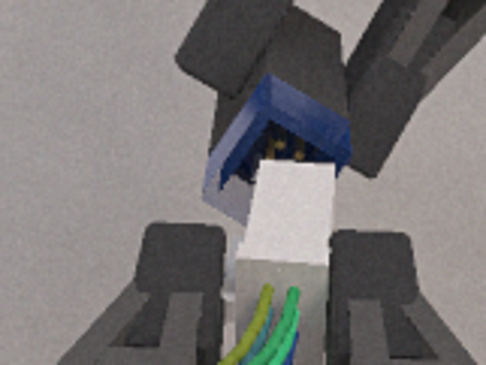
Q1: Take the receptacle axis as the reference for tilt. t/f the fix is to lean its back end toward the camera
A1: true
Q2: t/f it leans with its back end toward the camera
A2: false
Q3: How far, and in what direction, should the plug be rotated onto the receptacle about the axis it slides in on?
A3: 31 degrees clockwise
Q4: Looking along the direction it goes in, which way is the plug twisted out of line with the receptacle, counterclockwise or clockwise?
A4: It's twisted 31° counterclockwise out of line.
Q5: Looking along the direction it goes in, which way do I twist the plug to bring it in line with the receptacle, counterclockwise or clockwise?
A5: Twist it 31° clockwise.
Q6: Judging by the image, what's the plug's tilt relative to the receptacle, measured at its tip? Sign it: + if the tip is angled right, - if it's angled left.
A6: 4°
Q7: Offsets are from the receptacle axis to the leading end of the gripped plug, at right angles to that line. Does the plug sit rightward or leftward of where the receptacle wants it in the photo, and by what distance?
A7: Rightward, 2 mm
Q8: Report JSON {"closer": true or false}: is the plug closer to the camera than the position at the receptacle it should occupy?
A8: {"closer": false}
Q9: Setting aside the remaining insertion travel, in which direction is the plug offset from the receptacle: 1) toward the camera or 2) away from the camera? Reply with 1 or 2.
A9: 2
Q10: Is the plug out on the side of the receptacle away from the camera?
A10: Yes
